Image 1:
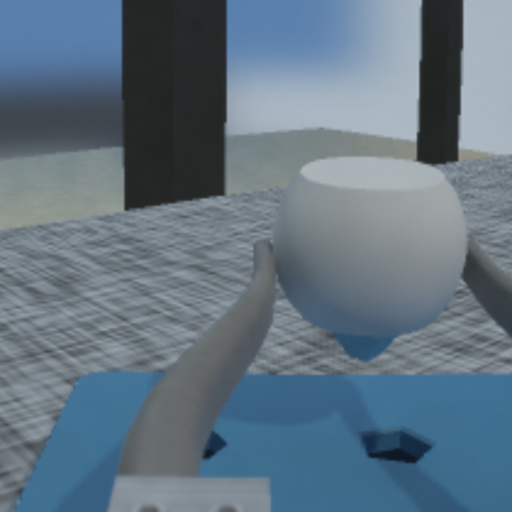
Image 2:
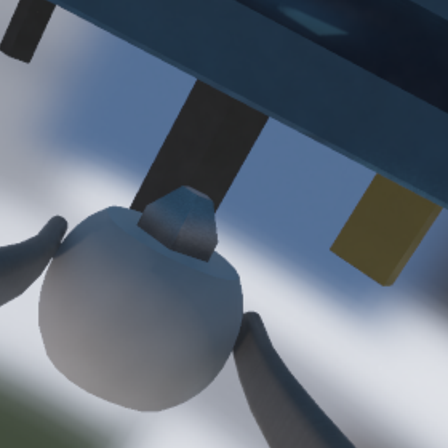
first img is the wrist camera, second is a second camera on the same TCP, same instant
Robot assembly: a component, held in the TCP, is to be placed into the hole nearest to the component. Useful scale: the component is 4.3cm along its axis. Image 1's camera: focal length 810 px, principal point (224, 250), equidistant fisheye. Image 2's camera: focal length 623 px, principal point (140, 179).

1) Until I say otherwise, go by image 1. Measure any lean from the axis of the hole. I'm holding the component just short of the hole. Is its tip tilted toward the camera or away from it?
Away from the camera.
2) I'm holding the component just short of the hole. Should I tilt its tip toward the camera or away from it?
Toward the camera.
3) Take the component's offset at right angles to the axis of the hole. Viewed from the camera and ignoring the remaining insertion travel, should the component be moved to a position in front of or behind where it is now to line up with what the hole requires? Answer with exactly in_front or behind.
behind
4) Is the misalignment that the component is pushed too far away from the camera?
No
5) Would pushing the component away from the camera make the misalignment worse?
No
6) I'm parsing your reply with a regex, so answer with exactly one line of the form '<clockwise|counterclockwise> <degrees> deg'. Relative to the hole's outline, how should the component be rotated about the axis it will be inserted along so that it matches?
counterclockwise 11.9 deg
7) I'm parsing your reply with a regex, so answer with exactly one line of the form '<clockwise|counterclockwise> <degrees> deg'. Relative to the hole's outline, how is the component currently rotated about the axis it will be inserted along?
clockwise 11.9 deg
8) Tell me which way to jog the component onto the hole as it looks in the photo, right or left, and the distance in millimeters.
Right, 9.4 millimeters
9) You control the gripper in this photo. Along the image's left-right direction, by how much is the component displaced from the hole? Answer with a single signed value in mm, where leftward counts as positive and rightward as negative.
+9.4 mm
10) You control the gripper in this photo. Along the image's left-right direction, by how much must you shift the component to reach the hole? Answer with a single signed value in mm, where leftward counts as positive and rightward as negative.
-9.4 mm
